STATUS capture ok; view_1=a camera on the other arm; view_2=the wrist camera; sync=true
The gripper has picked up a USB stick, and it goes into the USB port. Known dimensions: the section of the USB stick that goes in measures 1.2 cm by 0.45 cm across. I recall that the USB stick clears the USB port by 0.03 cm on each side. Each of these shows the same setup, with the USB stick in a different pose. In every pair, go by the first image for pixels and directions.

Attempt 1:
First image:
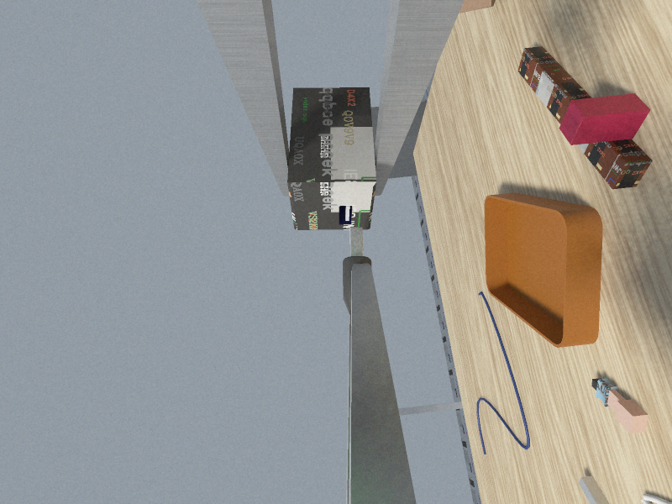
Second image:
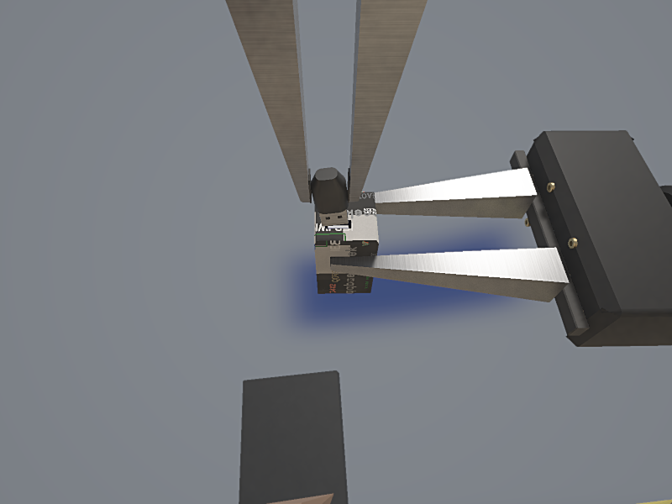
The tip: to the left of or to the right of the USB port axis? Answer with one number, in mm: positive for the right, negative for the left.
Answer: 3.8

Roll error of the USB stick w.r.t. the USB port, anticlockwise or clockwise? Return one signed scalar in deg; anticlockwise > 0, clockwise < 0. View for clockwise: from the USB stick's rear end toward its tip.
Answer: 2
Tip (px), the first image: [355, 233]
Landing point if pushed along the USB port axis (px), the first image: [355, 217]

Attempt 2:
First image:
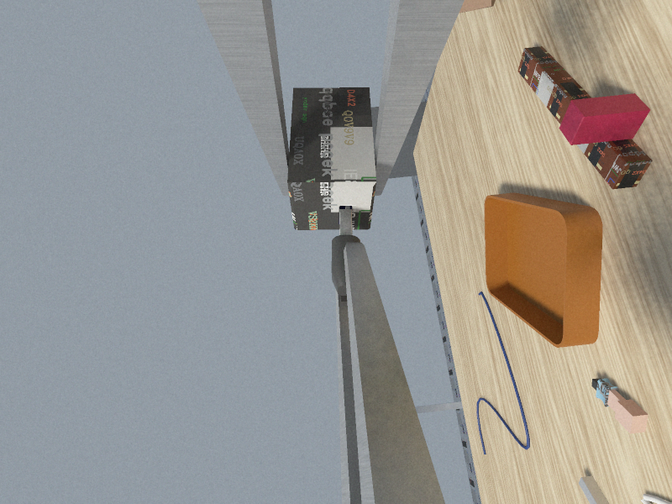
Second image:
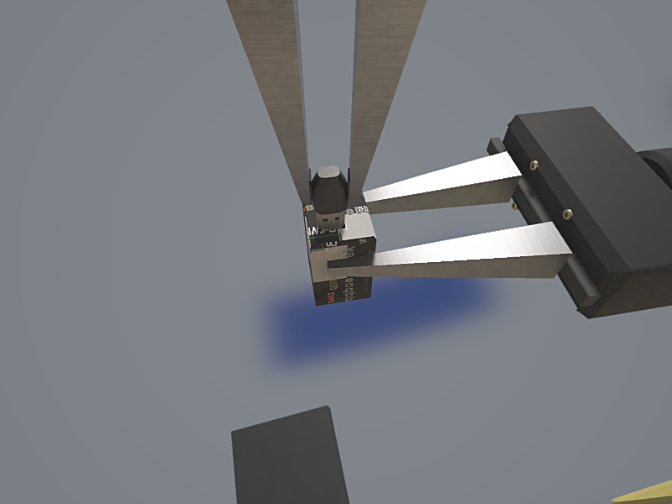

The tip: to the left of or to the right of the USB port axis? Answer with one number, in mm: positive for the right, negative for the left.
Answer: -0.1

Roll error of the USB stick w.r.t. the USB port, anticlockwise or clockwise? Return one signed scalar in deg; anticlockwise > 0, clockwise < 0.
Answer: 0
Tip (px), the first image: [345, 217]
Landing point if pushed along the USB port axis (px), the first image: [345, 215]

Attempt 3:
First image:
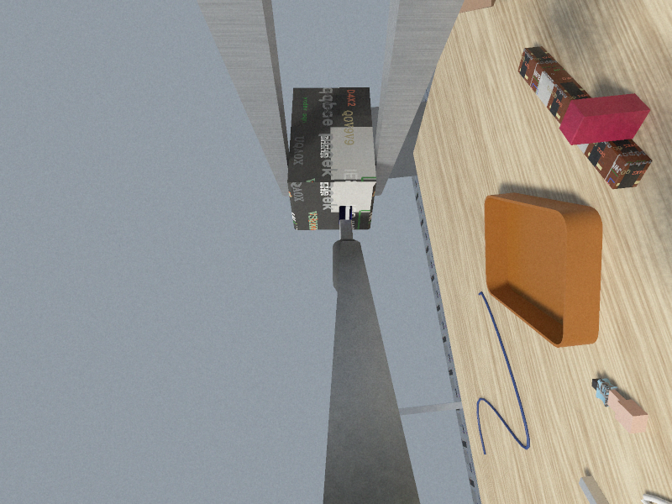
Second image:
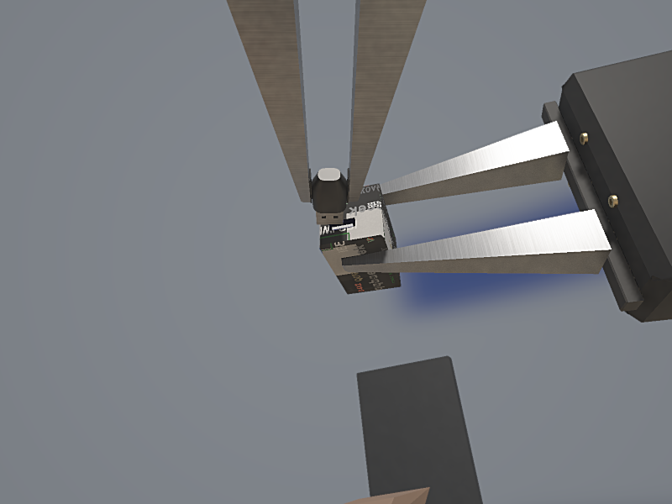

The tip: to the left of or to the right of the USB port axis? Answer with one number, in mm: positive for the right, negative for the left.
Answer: -0.1

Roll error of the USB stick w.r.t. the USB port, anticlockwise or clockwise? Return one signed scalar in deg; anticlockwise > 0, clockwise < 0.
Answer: 0
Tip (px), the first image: [345, 231]
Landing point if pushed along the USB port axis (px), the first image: [345, 222]

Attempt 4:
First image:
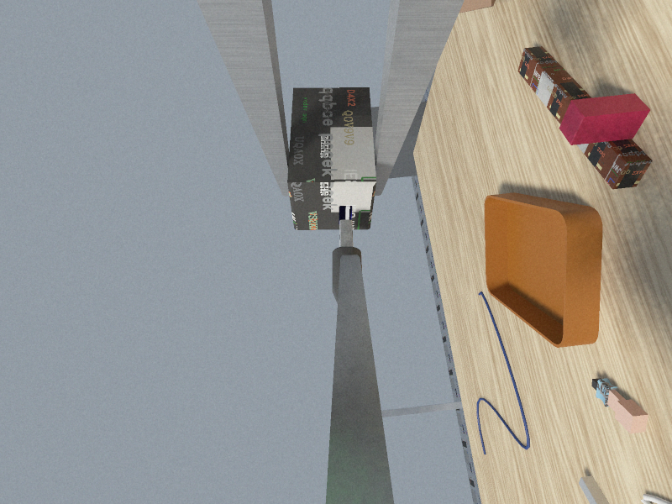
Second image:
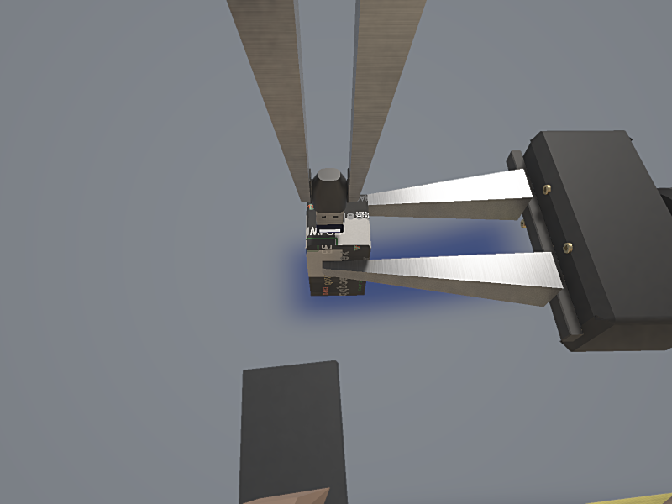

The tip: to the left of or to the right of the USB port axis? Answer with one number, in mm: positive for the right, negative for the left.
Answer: 0.0

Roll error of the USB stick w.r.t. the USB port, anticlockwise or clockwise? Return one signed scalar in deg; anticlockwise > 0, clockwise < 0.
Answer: 0
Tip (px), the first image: [345, 228]
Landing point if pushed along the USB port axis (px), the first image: [345, 215]
